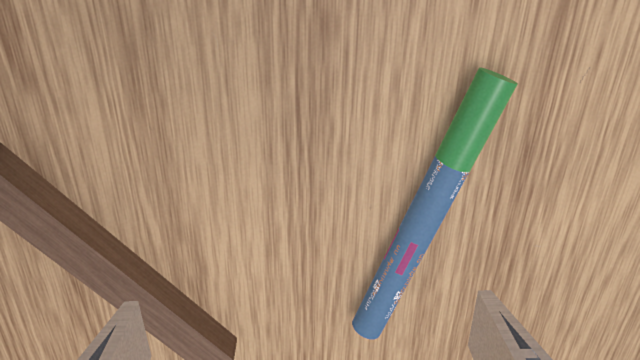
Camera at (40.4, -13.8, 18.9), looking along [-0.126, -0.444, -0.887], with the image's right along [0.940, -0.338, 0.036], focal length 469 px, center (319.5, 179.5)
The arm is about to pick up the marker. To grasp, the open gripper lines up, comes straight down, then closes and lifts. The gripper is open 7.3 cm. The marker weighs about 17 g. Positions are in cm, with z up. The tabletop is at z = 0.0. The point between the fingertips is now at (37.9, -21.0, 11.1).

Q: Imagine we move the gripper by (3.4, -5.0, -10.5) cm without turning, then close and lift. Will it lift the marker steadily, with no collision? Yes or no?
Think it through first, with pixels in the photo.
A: Open fingertips: (333, 214) and (491, 210)
Their height above the table: 0.6 cm
Way in: clear.
The fingers overlap it by 1.0 cm from their tips.
Width at the pads: 2.1 cm
Once gripped, the pads press on it head-on.
Weight: about 17 g
Center of mass: (423, 218), 0.2 cm horizontally from the middle of where it's gripped
The pads can hold that.
Answer: Yes

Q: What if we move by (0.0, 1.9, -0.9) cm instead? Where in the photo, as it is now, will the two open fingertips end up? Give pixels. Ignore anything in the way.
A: (115, 239) and (443, 230)

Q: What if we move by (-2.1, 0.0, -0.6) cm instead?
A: (74, 334) and (380, 324)

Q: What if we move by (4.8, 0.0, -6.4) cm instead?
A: (332, 145) and (551, 140)

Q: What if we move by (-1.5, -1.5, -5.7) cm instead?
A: (176, 248) and (386, 242)

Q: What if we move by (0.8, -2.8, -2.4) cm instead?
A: (243, 327) and (493, 319)

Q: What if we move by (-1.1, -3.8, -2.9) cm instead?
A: (202, 352) and (433, 344)
